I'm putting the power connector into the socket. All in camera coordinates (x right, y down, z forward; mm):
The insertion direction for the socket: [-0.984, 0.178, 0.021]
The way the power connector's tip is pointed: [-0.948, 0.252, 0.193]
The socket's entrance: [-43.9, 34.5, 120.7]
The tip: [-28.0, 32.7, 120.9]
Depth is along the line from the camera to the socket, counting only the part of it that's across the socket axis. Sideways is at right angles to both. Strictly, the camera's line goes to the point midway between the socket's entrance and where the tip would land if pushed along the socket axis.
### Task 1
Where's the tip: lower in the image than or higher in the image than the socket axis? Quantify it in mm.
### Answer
Lower, 1 mm
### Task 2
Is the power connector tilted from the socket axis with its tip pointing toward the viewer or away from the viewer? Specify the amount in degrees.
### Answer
Away, 11°
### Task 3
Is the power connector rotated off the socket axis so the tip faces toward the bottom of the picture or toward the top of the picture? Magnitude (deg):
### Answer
Down, 2°
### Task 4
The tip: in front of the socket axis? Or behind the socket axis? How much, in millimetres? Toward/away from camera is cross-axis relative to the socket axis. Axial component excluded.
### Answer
Behind, 1 mm
